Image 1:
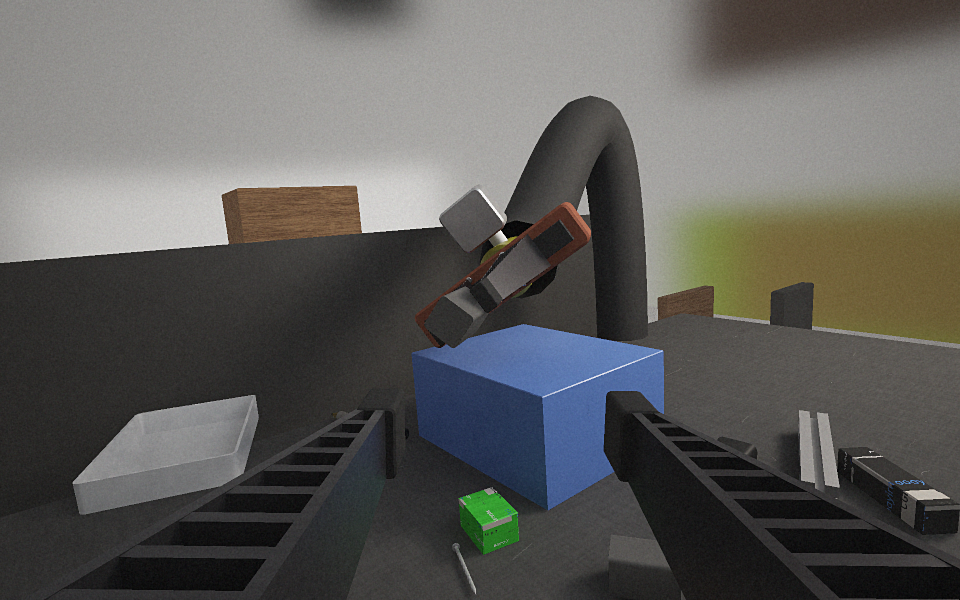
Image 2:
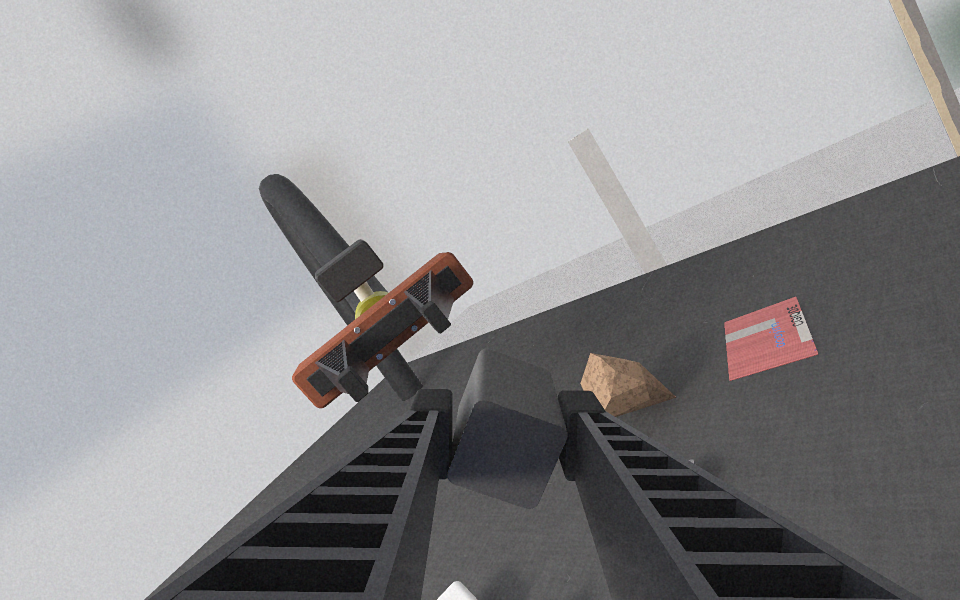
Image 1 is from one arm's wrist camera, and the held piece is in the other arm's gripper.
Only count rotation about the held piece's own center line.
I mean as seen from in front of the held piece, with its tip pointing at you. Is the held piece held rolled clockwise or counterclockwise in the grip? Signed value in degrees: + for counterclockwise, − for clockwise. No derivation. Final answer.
19
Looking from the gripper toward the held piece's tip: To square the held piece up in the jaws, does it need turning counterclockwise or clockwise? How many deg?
counterclockwise, 19°
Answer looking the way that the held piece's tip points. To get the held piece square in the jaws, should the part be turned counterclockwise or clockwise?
counterclockwise
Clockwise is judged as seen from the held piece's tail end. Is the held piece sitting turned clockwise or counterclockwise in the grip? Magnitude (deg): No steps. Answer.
clockwise, 19°
